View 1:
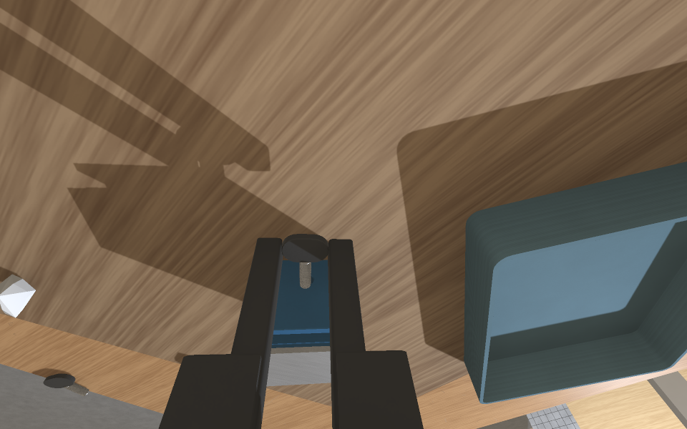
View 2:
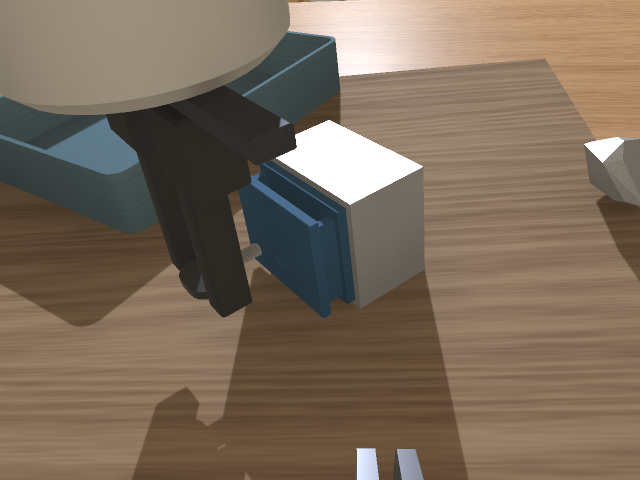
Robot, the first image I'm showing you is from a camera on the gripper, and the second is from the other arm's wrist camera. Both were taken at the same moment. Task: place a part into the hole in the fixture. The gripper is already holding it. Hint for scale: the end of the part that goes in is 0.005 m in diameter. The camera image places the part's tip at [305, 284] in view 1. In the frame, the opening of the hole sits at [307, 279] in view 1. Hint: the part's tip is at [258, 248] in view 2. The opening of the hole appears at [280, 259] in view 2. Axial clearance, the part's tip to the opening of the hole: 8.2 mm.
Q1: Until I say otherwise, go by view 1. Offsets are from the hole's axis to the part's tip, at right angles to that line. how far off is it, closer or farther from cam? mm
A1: closer, 10.0 mm
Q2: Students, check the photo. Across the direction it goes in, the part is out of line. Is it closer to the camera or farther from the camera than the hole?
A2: Closer
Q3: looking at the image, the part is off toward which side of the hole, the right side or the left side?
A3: the left side
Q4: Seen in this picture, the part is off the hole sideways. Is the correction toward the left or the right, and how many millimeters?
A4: Toward the right, 0.9 mm
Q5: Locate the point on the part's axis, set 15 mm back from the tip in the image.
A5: [305, 260]
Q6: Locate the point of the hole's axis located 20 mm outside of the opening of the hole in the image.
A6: [307, 249]
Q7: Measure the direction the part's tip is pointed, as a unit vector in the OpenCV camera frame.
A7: [-0.09, 0.79, 0.61]
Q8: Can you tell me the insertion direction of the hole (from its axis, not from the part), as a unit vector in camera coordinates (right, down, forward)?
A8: [-0.09, 0.78, 0.62]
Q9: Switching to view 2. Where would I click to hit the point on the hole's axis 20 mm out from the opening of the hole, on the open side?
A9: [233, 284]
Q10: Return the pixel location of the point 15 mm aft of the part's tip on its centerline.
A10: [220, 268]
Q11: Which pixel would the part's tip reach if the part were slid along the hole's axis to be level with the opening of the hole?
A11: [277, 238]
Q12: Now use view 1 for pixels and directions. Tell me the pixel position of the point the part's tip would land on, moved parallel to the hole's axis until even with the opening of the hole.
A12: [305, 296]
